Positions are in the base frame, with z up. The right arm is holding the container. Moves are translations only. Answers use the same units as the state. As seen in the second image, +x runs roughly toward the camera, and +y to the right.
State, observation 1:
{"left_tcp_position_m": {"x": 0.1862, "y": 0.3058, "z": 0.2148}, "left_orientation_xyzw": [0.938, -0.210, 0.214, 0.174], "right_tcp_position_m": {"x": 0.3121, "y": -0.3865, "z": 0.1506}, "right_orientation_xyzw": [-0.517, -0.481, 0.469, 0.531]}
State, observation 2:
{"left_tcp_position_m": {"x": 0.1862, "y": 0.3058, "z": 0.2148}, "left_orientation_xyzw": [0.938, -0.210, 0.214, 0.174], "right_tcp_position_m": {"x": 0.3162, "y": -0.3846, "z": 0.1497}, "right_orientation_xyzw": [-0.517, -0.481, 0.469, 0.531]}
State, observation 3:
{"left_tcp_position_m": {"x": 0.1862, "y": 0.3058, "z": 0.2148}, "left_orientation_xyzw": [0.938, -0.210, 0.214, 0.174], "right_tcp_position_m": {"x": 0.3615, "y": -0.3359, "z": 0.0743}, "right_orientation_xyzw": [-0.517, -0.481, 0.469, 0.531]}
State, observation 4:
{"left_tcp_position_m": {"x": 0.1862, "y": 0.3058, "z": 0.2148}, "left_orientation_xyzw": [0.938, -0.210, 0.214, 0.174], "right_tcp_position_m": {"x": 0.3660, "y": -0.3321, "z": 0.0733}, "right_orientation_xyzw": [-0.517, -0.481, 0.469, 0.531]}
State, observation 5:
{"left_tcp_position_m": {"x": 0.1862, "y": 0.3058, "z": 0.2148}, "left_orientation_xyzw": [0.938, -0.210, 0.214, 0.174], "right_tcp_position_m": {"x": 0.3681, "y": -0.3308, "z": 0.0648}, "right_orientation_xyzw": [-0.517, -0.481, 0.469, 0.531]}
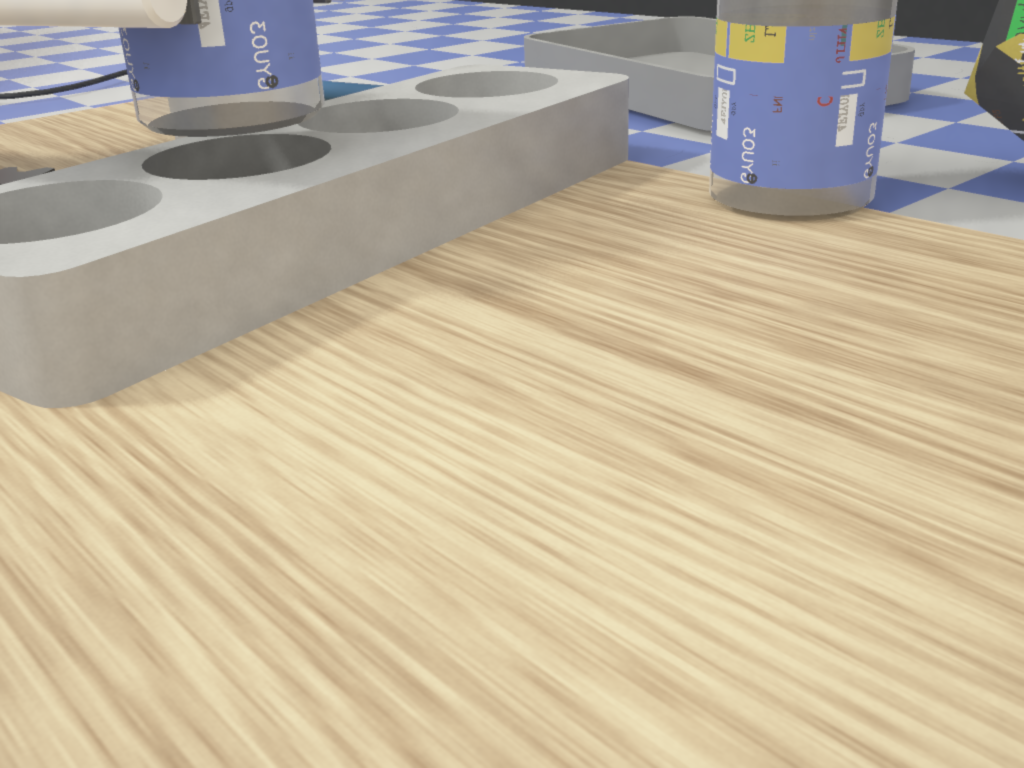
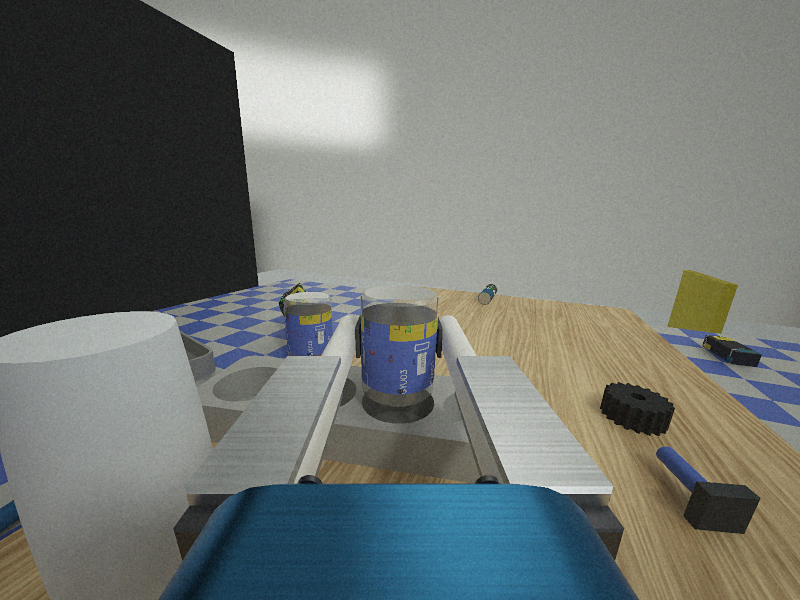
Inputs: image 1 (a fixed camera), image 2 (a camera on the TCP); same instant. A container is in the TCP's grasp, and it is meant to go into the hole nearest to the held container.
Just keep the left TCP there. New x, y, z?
{"x": 0.1862, "y": 0.3058, "z": 0.2148}

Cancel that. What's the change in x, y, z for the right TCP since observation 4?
{"x": 0.0021, "y": 0.0013, "z": -0.0085}

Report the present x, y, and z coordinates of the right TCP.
{"x": 0.3681, "y": -0.3308, "z": 0.0648}

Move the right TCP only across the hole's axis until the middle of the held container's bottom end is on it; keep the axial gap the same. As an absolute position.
{"x": 0.3681, "y": -0.3303, "z": 0.0648}
